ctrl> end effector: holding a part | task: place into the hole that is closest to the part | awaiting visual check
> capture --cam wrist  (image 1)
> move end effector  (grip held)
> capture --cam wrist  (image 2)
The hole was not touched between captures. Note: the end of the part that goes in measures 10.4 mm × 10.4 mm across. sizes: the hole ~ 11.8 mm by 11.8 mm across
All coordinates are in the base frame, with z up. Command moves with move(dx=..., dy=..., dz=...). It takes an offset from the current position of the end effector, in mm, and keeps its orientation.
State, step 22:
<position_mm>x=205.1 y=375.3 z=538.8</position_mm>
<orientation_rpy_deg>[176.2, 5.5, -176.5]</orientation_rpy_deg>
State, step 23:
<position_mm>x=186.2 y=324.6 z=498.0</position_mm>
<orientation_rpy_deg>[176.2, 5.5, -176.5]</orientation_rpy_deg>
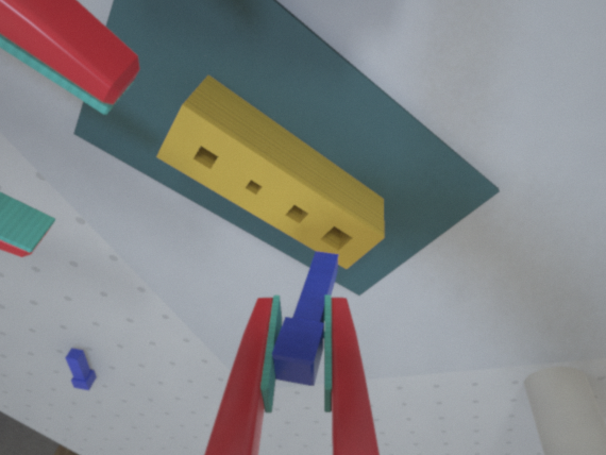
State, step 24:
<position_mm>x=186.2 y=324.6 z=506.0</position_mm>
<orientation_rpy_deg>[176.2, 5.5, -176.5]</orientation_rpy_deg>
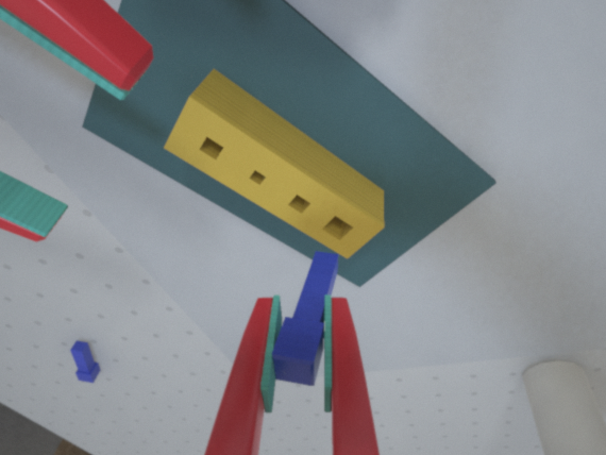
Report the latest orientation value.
[176.2, 5.5, -176.5]
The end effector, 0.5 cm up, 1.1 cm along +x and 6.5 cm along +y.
move(dx=11.0, dy=65.0, dz=5.0)
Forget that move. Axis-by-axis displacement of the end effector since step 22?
x=-18.9 y=-50.7 z=-32.8
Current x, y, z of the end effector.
x=186.2 y=324.6 z=506.0
